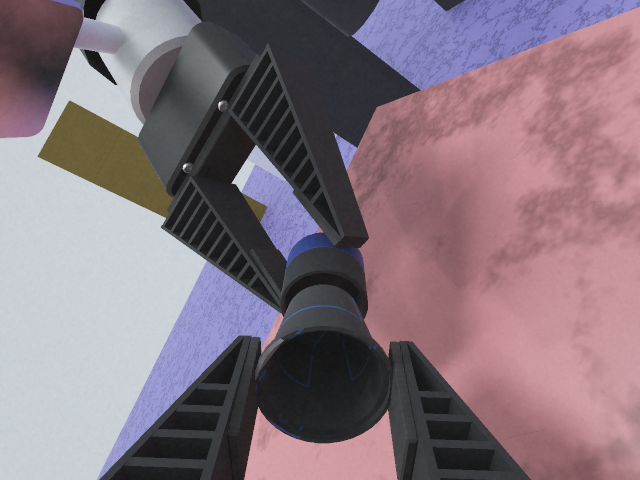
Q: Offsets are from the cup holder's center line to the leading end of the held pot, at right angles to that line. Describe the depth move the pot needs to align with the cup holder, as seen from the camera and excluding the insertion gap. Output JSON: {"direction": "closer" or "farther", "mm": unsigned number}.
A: {"direction": "farther", "mm": 3.0}
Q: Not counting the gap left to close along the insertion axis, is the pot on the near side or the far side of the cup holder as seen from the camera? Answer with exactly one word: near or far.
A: near
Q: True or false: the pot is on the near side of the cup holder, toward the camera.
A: True
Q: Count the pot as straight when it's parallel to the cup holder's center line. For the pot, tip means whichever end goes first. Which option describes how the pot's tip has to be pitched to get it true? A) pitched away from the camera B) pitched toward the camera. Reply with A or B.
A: B
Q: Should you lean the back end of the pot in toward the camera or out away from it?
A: away
